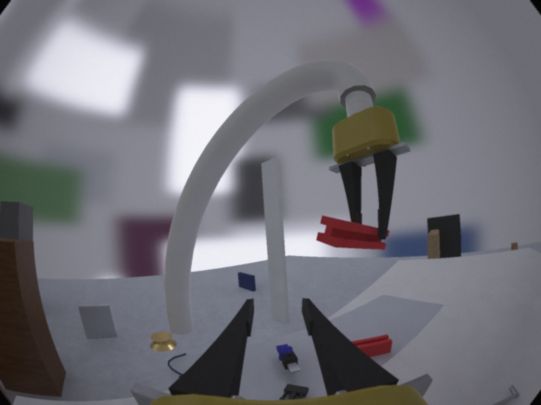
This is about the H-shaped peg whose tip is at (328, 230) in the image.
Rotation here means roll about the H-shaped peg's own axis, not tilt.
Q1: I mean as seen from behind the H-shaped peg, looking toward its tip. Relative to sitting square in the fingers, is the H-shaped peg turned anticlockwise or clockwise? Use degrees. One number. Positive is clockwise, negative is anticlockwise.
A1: -15
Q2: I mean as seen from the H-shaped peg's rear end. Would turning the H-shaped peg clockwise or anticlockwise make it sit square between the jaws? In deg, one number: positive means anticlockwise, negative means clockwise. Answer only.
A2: -15
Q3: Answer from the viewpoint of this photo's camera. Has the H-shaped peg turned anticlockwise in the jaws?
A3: no
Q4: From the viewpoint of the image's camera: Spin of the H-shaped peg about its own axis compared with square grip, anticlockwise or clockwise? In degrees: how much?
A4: clockwise, 15°
